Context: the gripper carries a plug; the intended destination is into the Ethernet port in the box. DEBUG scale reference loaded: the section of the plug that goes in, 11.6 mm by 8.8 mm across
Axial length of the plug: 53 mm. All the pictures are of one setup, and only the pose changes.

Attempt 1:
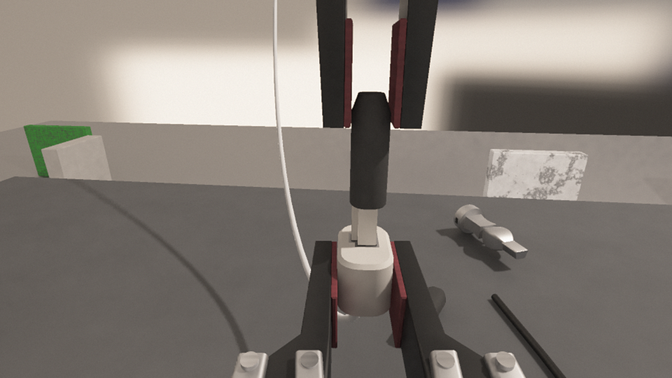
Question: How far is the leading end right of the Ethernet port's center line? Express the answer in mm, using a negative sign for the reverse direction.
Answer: -0.1
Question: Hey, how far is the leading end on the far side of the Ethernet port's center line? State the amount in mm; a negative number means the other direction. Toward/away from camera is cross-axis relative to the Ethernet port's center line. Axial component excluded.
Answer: -0.1
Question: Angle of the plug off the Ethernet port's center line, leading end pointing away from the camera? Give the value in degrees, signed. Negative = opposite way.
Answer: 0
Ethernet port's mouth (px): [366, 238]

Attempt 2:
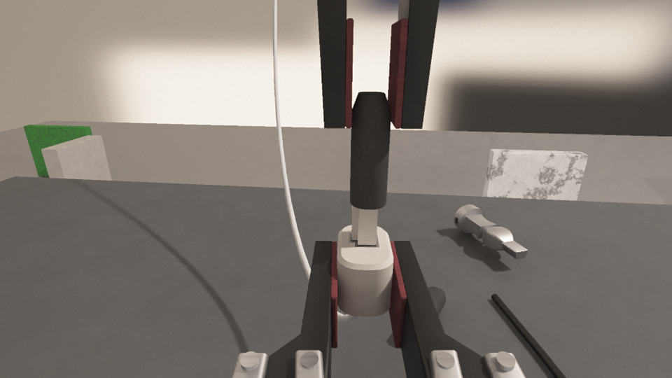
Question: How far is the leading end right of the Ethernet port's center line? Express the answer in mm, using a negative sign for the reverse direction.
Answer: 0.0
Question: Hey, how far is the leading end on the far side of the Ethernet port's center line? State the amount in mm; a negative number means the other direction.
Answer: 0.0
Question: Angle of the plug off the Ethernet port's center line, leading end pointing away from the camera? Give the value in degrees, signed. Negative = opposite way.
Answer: 0
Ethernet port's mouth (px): [366, 238]
